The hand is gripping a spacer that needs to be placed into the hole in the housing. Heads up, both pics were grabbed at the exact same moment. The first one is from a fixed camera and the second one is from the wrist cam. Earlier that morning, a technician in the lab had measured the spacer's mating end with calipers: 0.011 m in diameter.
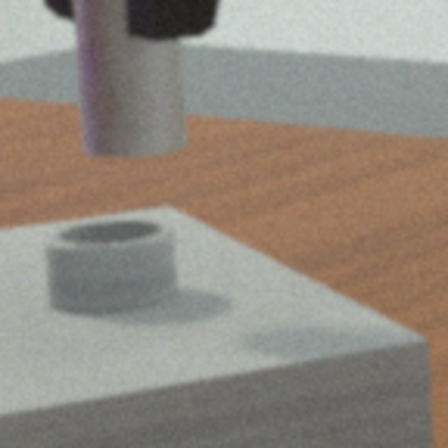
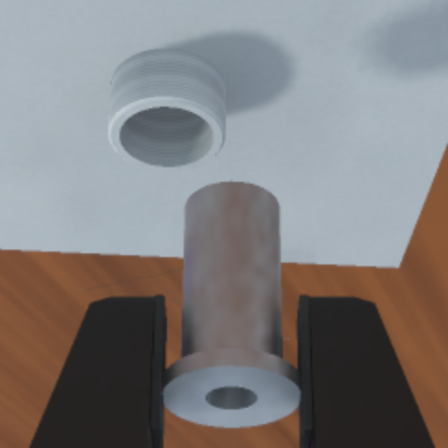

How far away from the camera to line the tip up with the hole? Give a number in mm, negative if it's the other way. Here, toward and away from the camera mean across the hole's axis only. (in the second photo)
0.5
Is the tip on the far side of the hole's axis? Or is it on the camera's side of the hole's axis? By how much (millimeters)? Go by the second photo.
Camera's side, 0.5 mm
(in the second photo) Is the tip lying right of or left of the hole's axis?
Right
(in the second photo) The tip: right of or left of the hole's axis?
Right
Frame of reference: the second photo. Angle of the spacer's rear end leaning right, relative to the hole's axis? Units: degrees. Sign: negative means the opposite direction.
0
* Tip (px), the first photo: (134, 147)
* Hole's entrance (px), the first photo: (109, 232)
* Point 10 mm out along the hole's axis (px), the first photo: (104, 143)
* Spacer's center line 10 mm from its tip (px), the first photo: (129, 55)
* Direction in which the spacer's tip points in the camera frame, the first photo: [0.03, 0.99, 0.13]
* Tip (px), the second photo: (232, 209)
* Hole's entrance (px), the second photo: (166, 137)
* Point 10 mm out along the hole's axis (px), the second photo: (164, 206)
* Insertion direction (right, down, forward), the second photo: [0.02, -0.89, 0.45]
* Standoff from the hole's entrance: 10.6 mm
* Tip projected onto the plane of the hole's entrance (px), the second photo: (232, 136)
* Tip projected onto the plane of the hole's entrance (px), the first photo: (140, 244)
